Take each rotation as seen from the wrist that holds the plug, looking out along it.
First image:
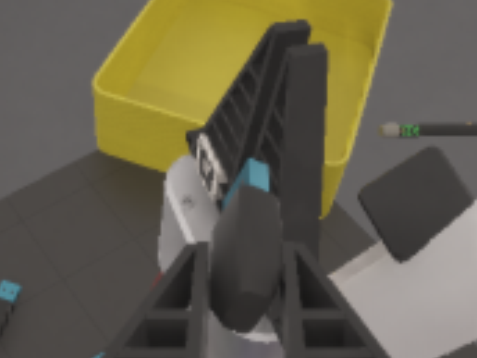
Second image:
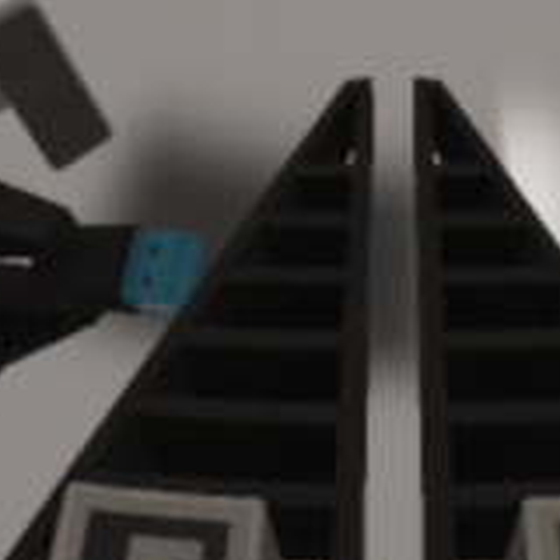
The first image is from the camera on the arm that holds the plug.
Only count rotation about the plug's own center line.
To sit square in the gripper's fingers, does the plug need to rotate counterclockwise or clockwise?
counterclockwise
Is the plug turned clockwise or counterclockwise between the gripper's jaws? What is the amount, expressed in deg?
27.2° clockwise
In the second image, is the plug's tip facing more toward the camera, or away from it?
toward
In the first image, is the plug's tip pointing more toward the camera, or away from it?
away
